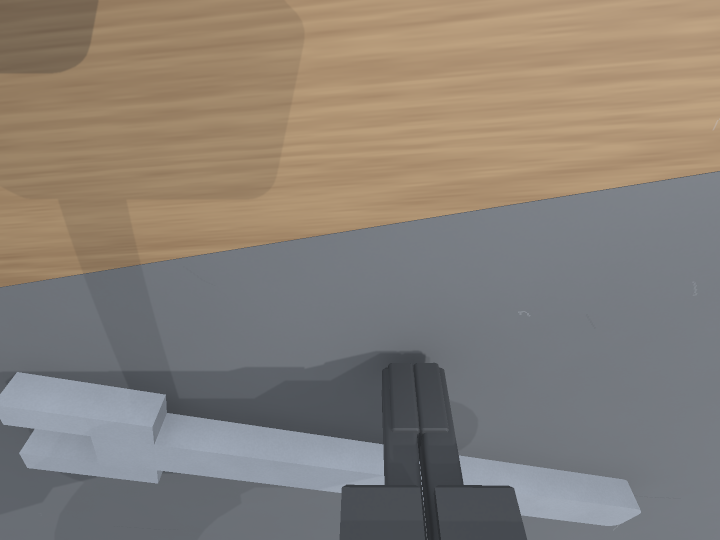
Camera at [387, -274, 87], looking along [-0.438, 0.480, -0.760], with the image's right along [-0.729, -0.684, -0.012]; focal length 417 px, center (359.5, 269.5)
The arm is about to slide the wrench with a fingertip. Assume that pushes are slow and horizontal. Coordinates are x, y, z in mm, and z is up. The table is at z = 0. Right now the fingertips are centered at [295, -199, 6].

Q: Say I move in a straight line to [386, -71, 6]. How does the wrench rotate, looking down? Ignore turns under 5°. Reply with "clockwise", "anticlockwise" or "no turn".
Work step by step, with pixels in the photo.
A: The push goes from [411, 379] to [2, 422].
In the photo, it goes mostly left.
The center of mass is at [331, 464].
The push's line passes above the center of mass.
Pushing left, above the center of mass, turns it counterclockwise.
Answer: anticlockwise
